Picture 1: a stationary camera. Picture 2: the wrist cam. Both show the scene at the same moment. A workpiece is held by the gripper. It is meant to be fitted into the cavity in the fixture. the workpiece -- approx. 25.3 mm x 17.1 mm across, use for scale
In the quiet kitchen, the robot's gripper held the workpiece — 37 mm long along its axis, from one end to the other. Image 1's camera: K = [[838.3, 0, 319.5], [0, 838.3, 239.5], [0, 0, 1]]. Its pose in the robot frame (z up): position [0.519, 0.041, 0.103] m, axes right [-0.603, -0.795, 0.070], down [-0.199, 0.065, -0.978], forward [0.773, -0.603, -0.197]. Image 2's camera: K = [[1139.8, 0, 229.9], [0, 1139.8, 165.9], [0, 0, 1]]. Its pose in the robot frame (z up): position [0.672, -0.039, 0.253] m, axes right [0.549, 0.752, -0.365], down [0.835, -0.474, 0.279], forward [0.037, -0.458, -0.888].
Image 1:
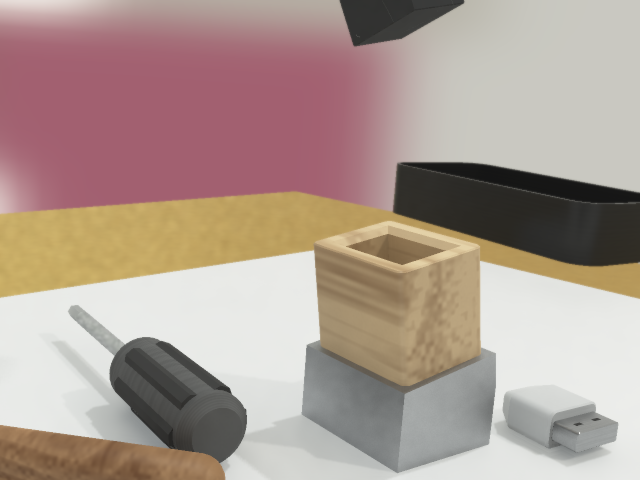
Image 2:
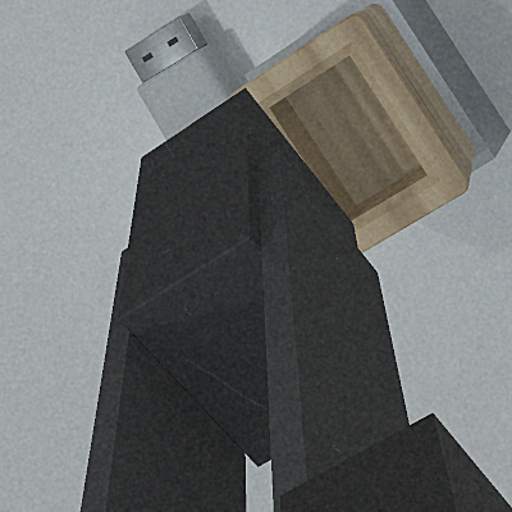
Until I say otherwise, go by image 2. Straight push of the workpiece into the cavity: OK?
Not yet. Swing the workpiece's back end 13° left and 16° up in the image, pivoting on its leading end. Move the workpiece 5.0 mm right and 3.9 mm down in the image. Then guide it straight in.
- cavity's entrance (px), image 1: (394, 243)
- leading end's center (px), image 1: (407, 25)
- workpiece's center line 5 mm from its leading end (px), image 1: (402, 6)
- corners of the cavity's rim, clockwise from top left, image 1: (340, 241), (387, 227), (451, 245), (402, 261)
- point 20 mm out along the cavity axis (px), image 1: (392, 174)
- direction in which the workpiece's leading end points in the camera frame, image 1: [0.30, 0.95, 0.02]
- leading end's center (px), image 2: (249, 190)
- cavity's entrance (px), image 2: (346, 142)
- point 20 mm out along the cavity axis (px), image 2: (329, 164)
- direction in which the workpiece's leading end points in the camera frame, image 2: [0.00, -0.46, 0.89]
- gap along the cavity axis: 59.3 mm
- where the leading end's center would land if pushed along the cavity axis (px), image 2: (319, 120)
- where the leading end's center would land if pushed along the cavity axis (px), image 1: (414, 246)

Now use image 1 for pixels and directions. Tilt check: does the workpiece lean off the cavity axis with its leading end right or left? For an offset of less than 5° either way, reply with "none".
right
